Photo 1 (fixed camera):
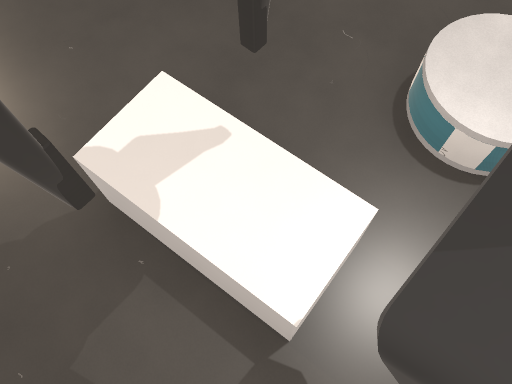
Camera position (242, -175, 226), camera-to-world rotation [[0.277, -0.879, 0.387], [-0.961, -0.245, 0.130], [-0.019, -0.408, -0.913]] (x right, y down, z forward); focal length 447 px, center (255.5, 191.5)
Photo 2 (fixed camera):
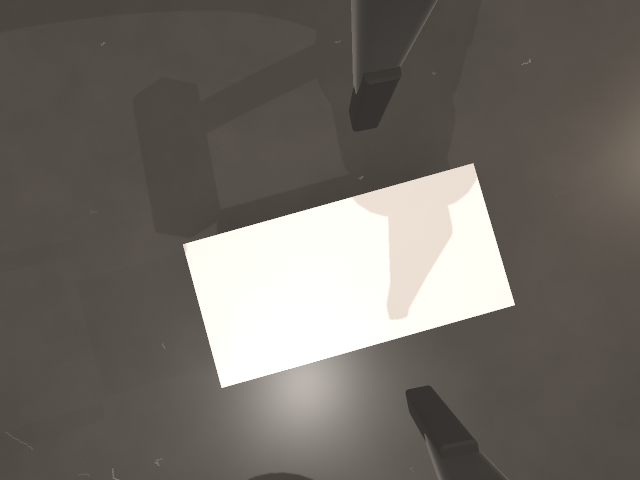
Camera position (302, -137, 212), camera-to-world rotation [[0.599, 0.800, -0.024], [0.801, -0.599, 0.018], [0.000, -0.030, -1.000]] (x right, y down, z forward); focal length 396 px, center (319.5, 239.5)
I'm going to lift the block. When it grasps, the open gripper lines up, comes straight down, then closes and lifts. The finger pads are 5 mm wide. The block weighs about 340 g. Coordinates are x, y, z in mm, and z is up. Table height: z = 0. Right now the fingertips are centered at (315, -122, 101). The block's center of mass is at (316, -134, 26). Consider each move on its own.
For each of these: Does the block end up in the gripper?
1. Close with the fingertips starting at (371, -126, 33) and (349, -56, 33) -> No
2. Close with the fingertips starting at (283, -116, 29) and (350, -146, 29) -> Yes
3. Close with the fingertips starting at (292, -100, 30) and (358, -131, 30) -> Yes
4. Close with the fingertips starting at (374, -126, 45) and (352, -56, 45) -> No
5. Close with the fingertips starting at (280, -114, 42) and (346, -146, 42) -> Yes
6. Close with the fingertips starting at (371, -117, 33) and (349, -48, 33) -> No
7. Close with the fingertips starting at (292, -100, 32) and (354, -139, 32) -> Yes
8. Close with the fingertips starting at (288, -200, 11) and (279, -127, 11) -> No
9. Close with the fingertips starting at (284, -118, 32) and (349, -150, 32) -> Yes
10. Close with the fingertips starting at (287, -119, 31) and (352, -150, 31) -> Yes
